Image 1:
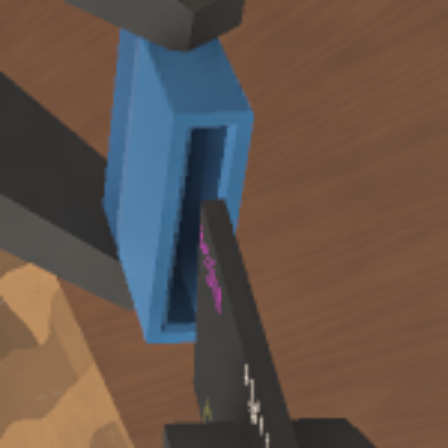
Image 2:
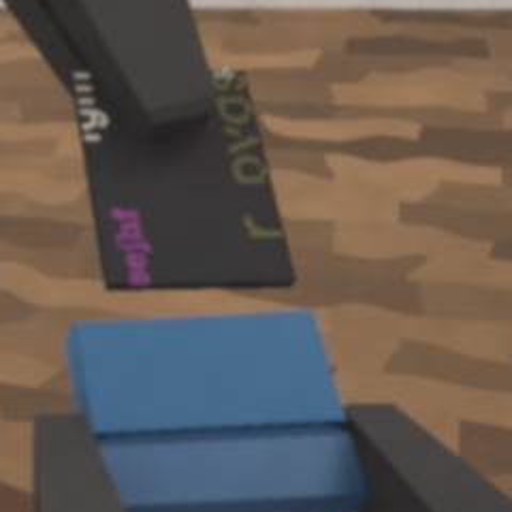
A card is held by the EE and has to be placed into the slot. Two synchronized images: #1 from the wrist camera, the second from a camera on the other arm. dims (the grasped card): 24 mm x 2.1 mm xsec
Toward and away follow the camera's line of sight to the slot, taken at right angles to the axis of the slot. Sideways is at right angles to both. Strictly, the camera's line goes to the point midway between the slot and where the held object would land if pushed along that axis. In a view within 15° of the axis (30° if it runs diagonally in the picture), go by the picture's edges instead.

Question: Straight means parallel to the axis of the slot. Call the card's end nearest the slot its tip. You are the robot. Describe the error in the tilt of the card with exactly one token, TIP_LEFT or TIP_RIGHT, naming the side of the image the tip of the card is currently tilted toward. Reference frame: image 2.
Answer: TIP_LEFT

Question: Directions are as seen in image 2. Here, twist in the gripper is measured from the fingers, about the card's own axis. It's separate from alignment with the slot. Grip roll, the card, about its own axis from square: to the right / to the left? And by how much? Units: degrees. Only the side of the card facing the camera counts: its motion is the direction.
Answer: Right, 4°

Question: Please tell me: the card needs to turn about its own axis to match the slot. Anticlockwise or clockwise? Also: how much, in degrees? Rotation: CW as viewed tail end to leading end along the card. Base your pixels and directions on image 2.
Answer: Clockwise, 4°

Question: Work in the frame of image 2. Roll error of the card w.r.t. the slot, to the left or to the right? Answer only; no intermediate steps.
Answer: Right

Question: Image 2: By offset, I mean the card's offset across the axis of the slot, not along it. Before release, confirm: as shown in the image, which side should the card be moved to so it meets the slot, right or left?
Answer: Left

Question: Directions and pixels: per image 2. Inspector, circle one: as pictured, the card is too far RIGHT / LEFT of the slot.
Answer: Right

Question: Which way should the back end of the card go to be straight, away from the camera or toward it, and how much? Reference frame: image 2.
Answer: Away from the camera, 3 degrees.
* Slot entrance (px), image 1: (197, 233)
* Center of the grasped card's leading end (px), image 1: (207, 293)
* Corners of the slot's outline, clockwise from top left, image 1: (194, 131), (229, 129), (200, 327), (167, 328)
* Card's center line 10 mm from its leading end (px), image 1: (227, 368)
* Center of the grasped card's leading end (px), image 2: (200, 287)
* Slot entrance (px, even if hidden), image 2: (186, 328)
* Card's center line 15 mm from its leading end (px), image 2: (179, 181)
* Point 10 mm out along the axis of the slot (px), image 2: (169, 257)
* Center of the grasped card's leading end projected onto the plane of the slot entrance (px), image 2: (210, 327)
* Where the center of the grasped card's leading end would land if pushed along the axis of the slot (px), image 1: (193, 256)

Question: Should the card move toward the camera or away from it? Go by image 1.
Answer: toward

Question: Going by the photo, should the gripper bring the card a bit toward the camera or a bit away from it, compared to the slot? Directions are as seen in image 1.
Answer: A bit toward the camera, 3 mm.
